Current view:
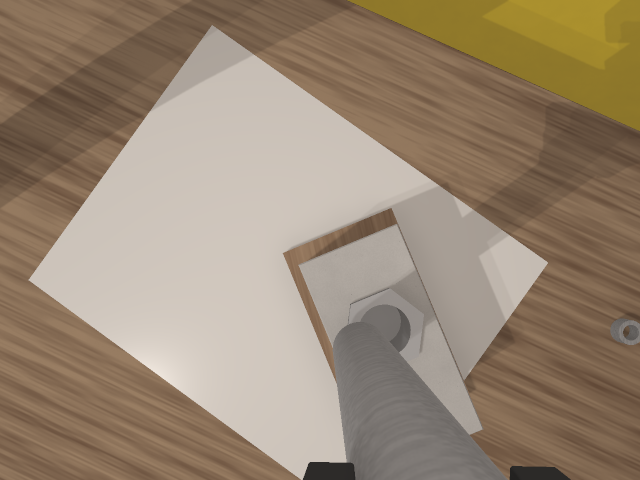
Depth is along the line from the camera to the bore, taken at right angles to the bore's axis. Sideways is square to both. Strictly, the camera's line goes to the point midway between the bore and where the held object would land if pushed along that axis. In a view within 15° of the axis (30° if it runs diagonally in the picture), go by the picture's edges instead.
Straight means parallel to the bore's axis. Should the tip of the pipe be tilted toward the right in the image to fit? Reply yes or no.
yes

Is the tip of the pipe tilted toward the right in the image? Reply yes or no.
no

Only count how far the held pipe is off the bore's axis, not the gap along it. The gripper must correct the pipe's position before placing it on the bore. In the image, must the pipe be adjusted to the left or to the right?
To the right

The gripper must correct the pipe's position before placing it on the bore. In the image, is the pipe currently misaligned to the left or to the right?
To the left

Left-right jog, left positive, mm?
-16.8 mm
